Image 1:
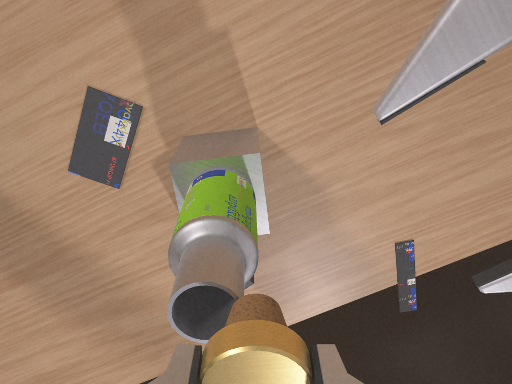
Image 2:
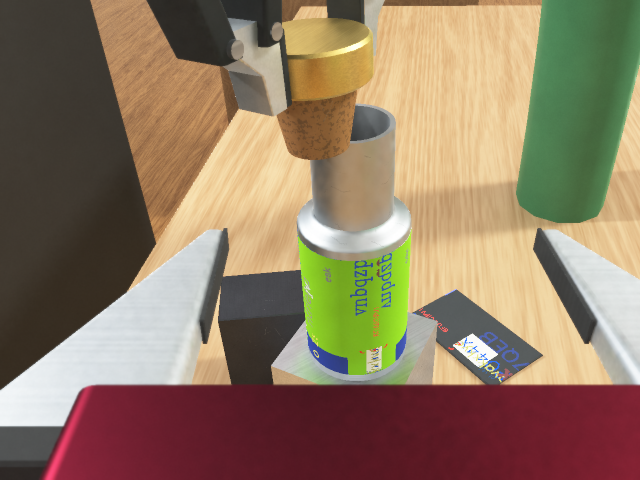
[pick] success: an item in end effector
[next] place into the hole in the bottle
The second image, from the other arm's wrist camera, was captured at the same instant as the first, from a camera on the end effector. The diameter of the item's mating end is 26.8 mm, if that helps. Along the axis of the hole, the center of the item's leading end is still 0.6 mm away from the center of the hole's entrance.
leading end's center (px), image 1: [256, 313]
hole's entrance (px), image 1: [205, 313]
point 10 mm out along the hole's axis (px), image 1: [203, 331]
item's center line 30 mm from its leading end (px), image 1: [256, 376]
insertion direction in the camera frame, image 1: [-0.02, -0.39, 0.92]
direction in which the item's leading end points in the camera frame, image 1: [0.00, -0.43, 0.90]
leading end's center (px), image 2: [318, 145]
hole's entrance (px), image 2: [351, 122]
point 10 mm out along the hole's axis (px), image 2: [350, 95]
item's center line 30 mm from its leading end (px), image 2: [310, 54]
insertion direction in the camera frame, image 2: [0.05, 0.80, 0.60]
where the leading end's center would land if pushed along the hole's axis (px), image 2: [318, 147]
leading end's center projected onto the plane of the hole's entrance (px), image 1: [255, 312]

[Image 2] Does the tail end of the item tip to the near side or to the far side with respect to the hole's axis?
far side

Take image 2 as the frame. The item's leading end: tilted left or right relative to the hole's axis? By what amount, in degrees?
right, 1°

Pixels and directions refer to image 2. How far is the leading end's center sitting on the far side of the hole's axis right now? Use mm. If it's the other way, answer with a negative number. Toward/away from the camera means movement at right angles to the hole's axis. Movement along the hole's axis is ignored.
-16.6

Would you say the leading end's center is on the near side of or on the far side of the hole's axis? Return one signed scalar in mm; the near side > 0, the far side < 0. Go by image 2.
16.6

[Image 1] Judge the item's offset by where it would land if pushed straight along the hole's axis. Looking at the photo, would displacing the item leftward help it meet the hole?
Yes
